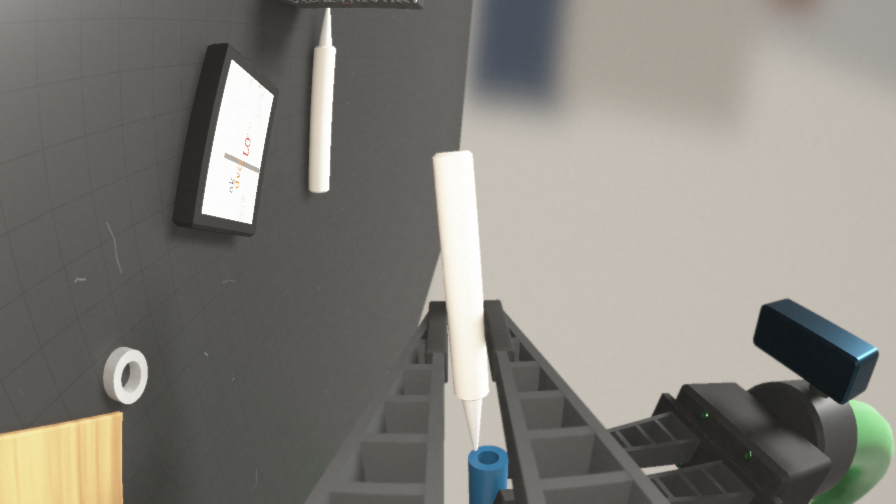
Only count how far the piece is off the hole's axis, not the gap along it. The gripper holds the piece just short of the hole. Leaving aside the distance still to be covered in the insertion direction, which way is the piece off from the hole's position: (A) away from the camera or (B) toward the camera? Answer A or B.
A
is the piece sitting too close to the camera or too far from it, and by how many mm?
too far from the camera, 4.3 mm
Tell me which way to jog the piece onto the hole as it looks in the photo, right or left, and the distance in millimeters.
Right, 4.4 millimeters
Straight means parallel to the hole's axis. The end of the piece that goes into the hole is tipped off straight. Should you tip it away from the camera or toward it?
away
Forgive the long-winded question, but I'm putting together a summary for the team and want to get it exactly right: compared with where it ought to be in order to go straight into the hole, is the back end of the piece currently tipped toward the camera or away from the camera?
Away
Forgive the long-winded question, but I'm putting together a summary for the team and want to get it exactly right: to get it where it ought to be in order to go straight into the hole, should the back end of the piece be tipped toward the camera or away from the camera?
Toward
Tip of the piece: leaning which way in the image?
Right
